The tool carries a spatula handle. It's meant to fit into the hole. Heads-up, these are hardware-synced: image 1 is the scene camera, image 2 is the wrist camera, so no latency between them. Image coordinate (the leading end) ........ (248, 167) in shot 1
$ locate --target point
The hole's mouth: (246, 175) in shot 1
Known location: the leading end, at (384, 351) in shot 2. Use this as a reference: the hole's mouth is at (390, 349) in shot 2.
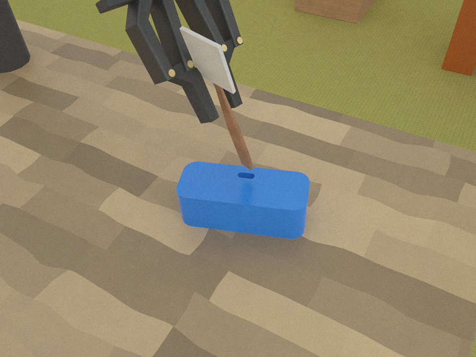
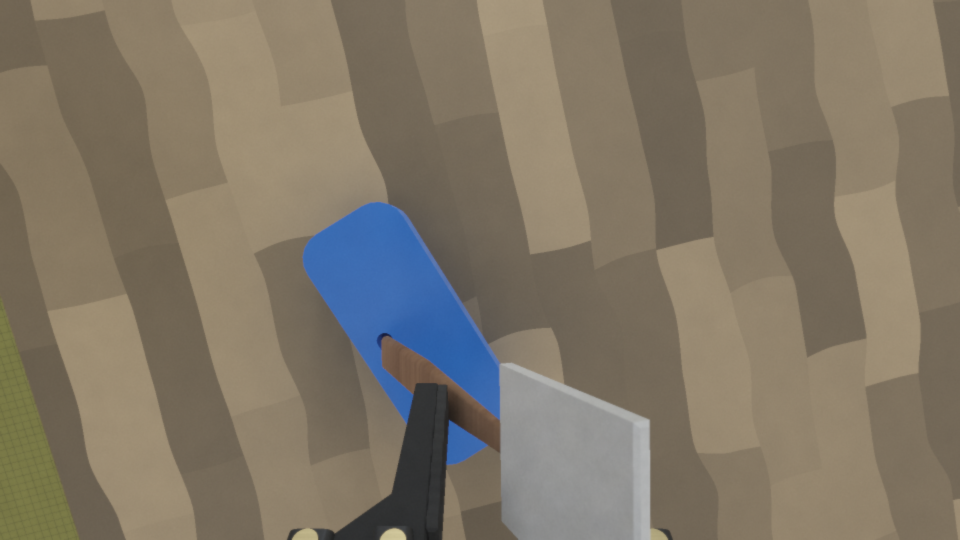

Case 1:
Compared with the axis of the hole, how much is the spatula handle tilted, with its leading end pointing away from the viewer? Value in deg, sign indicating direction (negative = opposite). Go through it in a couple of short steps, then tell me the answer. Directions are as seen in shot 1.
If it were straight, the spatula handle would be seen about 46° from end-on
It's seen about 31° from end-on
Its rear end leans 46 - 31 = 15° toward the viewer, so its leading end points away from the viewer
Answer: +15
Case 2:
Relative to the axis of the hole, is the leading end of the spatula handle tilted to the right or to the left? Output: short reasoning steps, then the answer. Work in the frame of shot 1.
Leading end at (248, 167)
50 mm back along its center line: (236, 134)
If it were straight, that would be at (246, 119)
The difference has a component of 11.3 px to the left
At about 1.34 px/mm, that's 11.3 / 1.34 = 8.4 mm
Its rear end leans asin(8.4 / 50) = 10° that way, so its leading end points to the right
Answer: Right
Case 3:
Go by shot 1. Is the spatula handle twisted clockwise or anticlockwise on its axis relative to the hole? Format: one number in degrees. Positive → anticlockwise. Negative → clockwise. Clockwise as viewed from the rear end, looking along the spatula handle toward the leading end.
-32
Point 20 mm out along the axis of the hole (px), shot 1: (245, 158)
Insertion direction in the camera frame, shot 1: [0.04, 0.69, 0.72]
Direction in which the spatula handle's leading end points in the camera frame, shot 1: [0.20, 0.46, 0.87]
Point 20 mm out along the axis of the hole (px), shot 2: (385, 362)
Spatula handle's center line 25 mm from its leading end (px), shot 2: (400, 362)
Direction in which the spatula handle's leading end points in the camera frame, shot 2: [-0.38, -0.02, 0.92]
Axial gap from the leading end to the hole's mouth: 10.1 mm
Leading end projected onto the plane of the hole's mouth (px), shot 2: (387, 345)
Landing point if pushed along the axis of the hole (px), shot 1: (248, 175)
